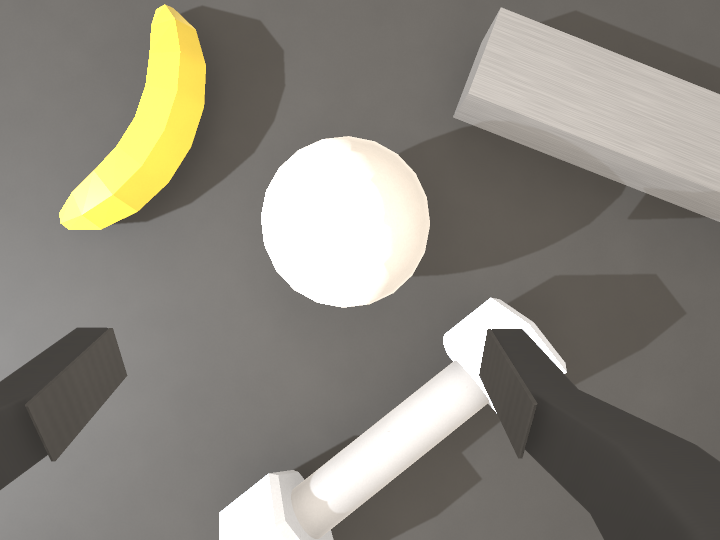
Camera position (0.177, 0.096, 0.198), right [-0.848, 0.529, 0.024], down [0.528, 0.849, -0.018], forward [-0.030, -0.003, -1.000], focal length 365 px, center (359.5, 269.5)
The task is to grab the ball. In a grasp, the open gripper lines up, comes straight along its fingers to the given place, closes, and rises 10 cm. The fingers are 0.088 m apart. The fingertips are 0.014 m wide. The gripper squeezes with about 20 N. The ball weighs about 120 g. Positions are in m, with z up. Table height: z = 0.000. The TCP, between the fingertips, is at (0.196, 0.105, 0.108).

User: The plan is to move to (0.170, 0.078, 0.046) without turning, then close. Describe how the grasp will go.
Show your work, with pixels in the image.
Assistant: Open fingertips: (235, 231) and (447, 233)
Their height above the table: 0.046 m
Way in: clear.
The fingers overlap it by 0.025 m from their tips.
Width at the pads: 0.068 m
Once gripped, the pads press on it about 20° from head-on.
Weight: about 120 g
Center of mass: (346, 224)
The pads can hold that.
Answer: It's held firmly, and lifts cleanly.

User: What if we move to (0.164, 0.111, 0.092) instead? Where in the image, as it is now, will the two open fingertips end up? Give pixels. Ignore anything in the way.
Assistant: (263, 295) and (566, 297)

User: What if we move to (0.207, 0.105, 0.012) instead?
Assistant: (221, 324) and (396, 325)

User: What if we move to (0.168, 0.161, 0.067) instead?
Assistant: (345, 419) and (588, 419)

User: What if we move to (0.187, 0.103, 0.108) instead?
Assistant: (147, 322) and (507, 323)

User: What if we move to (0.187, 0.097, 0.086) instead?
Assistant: (177, 299) and (467, 300)

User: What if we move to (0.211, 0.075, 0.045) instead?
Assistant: (145, 277) and (358, 278)
